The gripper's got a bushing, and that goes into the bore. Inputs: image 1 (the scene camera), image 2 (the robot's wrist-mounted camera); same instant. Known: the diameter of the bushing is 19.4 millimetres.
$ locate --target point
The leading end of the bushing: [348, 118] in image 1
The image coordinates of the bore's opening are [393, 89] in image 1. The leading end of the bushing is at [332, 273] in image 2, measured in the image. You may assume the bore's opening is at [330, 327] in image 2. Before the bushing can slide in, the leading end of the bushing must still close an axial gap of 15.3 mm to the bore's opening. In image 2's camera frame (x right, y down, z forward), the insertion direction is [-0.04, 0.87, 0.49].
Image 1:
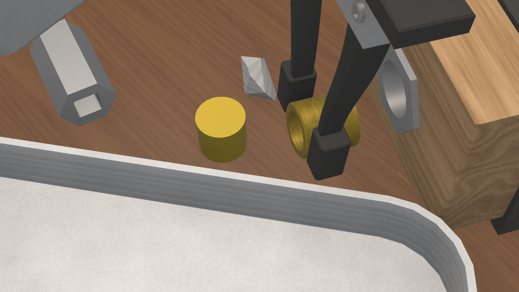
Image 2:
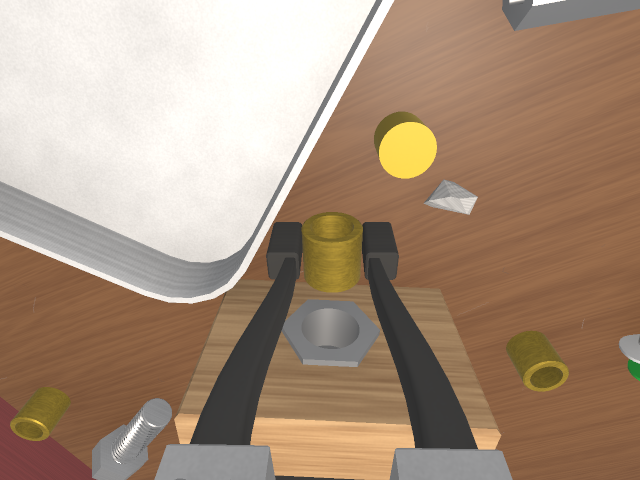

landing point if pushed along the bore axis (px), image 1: [390, 107]

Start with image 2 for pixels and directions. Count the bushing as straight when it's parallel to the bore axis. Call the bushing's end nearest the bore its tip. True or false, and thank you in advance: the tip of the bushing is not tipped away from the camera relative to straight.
False

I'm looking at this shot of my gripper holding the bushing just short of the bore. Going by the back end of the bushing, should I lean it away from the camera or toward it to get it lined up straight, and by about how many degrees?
Away from the camera, 5°

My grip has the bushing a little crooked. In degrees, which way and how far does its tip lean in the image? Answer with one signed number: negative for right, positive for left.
-3°

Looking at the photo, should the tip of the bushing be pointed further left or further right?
It should be pointed further left.
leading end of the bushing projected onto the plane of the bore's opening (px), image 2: [329, 308]
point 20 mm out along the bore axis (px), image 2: [333, 279]
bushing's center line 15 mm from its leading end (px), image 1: [307, 128]

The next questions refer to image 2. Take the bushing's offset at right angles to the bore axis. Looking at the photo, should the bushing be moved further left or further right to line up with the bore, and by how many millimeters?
Further right, 0.7 mm

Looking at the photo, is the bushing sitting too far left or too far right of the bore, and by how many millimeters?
Too far left, 0.7 mm
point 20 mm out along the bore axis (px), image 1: [336, 103]
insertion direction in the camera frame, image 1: [0.96, -0.24, 0.14]

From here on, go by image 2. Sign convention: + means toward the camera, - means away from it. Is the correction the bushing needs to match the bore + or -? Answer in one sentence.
The correction is +.

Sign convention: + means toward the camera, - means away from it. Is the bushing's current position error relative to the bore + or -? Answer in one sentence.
The error is -.
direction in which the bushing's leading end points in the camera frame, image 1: [0.94, -0.23, 0.24]
